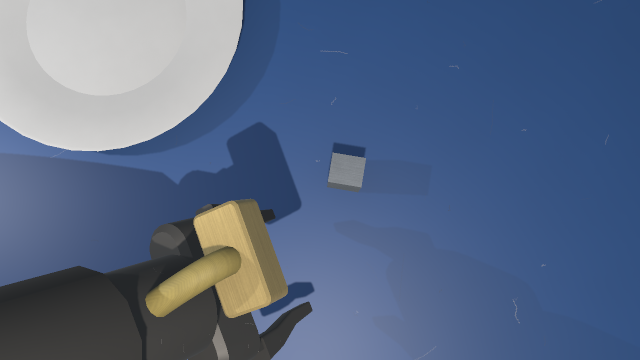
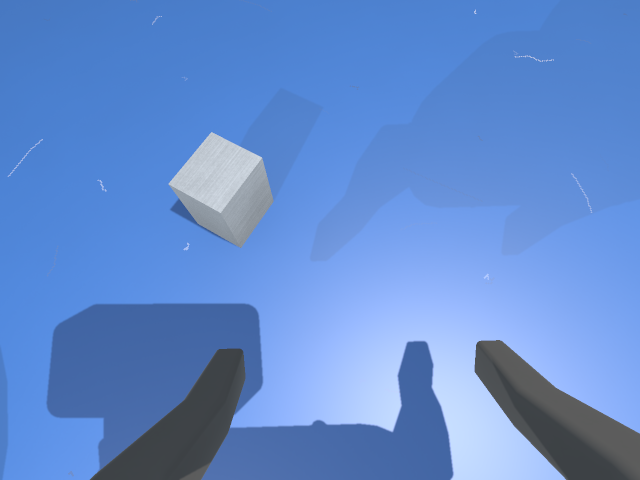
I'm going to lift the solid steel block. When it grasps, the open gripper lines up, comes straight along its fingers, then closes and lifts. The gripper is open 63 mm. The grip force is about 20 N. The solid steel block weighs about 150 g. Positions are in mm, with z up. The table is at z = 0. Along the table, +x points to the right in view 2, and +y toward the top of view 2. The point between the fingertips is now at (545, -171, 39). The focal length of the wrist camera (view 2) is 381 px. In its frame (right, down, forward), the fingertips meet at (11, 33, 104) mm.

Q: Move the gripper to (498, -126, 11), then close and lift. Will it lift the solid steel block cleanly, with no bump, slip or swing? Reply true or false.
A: false
